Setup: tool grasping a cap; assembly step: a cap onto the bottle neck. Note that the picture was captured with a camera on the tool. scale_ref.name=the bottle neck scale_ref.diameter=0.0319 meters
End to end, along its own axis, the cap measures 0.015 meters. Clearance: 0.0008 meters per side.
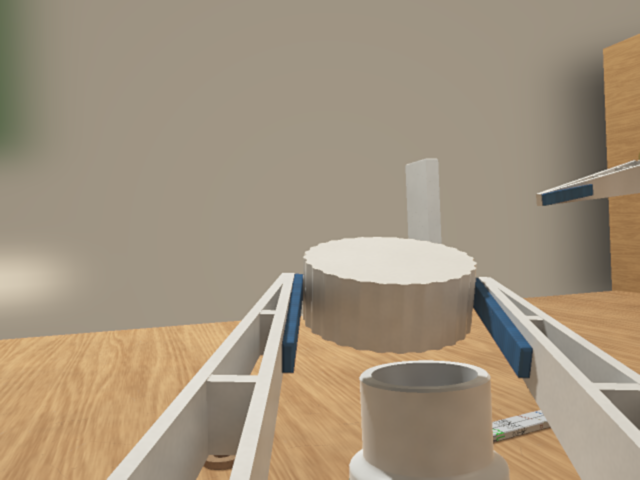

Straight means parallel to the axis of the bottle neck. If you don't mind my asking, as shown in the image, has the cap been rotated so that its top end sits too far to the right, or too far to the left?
Its top end sits 5° too far to the right.

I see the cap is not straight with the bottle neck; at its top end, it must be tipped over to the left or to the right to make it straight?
It must be tipped to the left.

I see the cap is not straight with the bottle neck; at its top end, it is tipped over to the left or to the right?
It is tipped to the right.

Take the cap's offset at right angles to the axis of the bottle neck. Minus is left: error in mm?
-8.5 mm

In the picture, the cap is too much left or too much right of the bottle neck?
Too much left

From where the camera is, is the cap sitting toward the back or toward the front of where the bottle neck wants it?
front

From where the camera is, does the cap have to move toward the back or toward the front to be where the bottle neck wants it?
back

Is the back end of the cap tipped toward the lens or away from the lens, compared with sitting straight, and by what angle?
Toward the lens, 13°

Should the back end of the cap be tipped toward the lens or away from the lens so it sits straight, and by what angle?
Away from the lens, 13°

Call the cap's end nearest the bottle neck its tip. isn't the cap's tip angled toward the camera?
no
